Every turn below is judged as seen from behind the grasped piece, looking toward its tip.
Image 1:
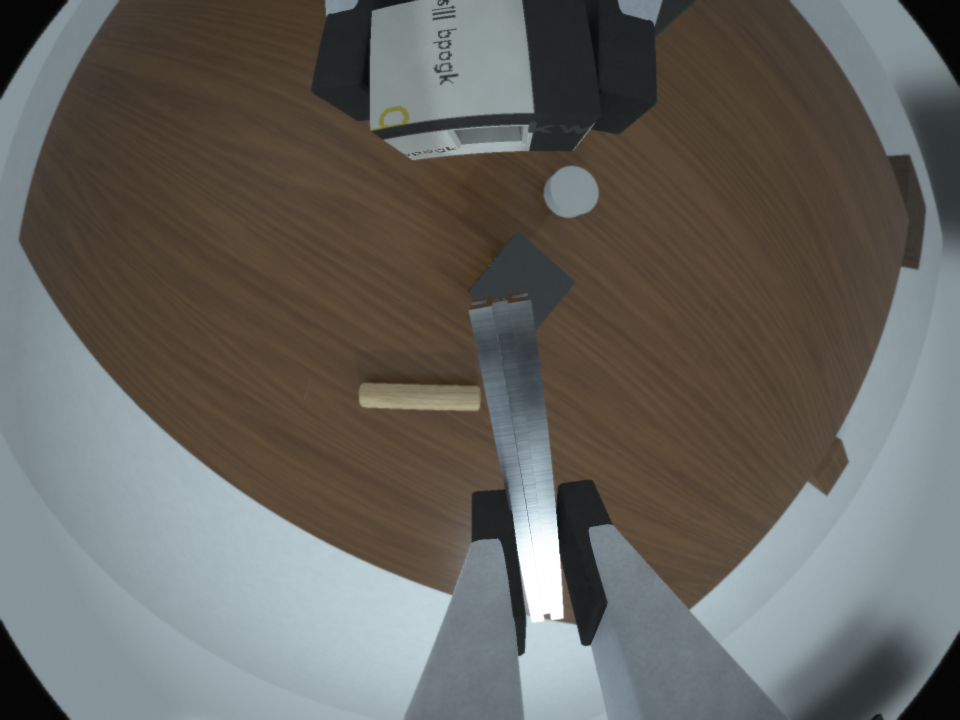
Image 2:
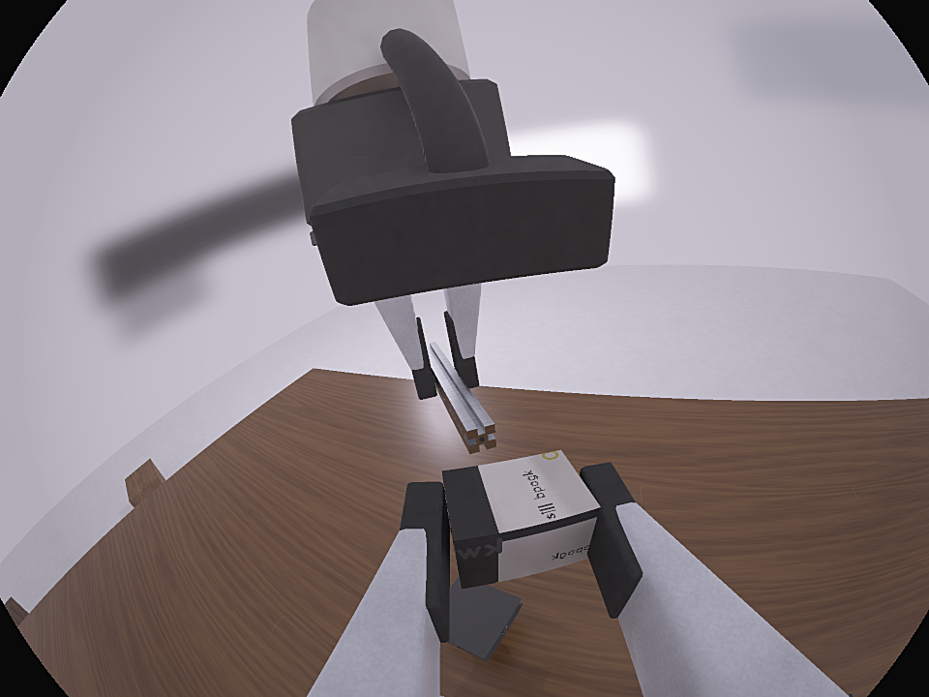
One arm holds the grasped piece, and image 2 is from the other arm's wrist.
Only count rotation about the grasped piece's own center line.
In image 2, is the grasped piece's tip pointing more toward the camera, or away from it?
toward
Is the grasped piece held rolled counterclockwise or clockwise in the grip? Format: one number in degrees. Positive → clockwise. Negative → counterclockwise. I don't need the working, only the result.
-4
